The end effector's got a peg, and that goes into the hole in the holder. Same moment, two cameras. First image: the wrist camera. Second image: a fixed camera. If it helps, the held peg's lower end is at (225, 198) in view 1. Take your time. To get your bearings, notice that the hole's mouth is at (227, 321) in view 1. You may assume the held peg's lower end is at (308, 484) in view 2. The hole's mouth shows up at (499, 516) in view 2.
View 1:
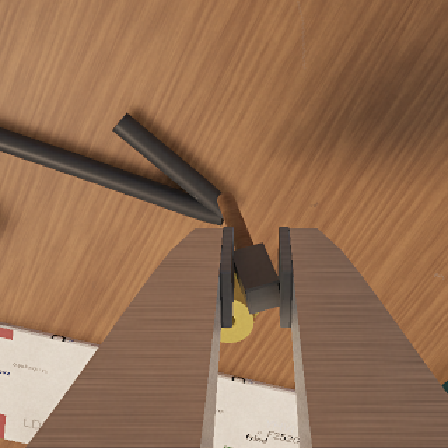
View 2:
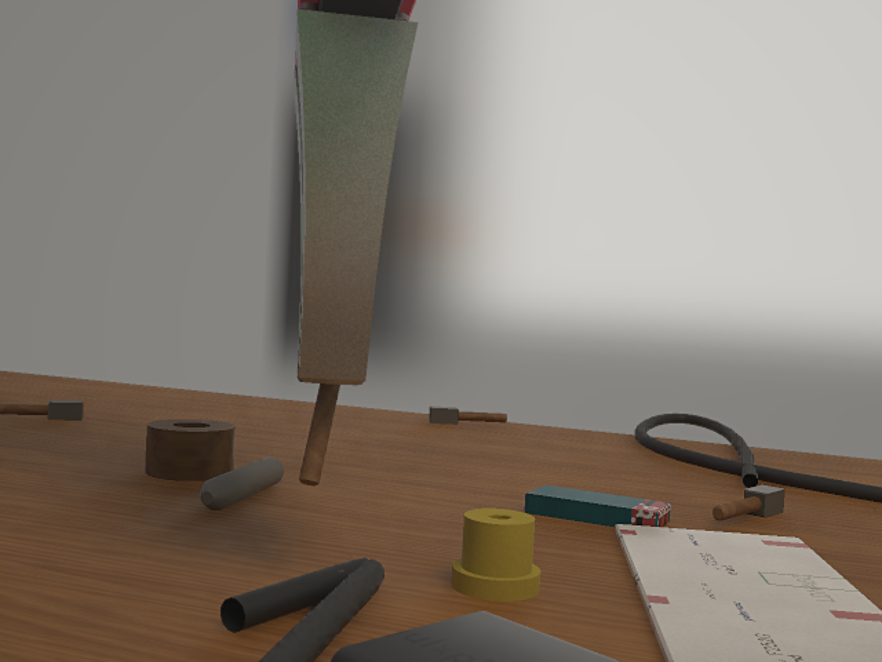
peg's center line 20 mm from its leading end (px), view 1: (243, 244)
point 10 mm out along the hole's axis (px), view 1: (223, 341)
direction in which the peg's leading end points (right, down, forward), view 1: [-0.25, -0.61, 0.75]
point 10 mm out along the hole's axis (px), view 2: (502, 472)
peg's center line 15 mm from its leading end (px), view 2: (322, 419)
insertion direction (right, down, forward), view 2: [-0.06, 1.00, 0.04]
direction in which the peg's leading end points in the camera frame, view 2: [-0.18, 0.94, -0.30]
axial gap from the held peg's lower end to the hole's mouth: 6 mm
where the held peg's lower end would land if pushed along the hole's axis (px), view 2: (306, 510)
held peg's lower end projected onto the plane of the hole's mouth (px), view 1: (227, 188)
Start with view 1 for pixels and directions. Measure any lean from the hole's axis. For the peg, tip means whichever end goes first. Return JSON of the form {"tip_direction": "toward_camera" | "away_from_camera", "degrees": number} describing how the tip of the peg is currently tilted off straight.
{"tip_direction": "toward_camera", "degrees": 7}
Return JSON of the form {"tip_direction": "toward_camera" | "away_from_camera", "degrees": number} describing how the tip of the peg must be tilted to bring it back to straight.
{"tip_direction": "away_from_camera", "degrees": 7}
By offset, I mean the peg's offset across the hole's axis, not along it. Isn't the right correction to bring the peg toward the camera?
No
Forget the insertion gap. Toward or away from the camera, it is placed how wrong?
Too much toward the camera
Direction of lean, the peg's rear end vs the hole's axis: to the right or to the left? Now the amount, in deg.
20° right
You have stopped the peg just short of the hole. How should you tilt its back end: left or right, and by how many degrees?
Left, 20°
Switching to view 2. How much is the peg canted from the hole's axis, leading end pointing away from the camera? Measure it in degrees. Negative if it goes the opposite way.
-20
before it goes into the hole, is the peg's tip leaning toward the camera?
yes
